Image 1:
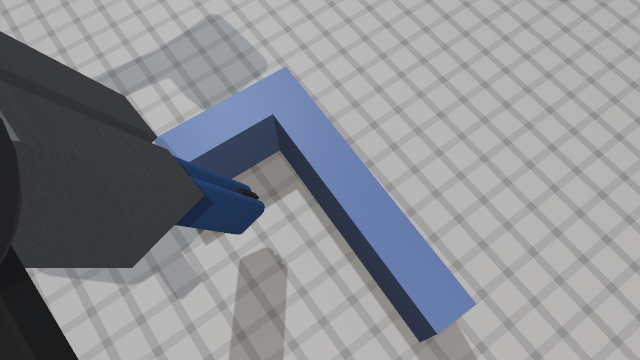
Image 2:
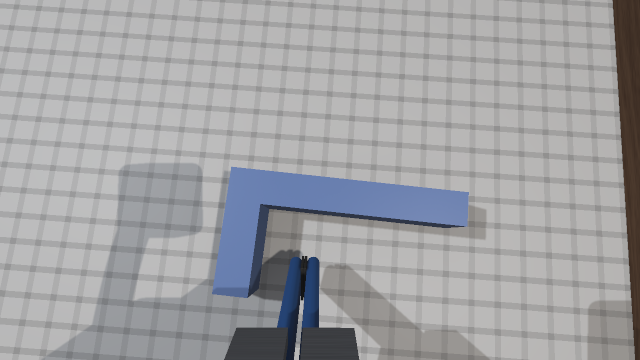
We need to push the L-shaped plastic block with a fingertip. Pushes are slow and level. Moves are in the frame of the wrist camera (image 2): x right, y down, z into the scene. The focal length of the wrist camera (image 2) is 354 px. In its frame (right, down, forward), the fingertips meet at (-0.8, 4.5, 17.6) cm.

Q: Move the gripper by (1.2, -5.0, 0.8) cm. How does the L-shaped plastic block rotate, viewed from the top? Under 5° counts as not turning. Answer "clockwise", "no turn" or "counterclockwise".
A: no turn

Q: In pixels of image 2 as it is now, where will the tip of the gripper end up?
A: (329, 169)

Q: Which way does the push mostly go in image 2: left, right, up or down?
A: up

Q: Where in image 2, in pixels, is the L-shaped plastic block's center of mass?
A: (317, 212)

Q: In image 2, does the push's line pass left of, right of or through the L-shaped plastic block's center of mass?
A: Through it

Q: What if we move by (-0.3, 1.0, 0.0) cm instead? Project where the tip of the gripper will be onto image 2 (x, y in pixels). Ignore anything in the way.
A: (299, 291)

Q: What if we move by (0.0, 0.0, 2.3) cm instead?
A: (306, 260)
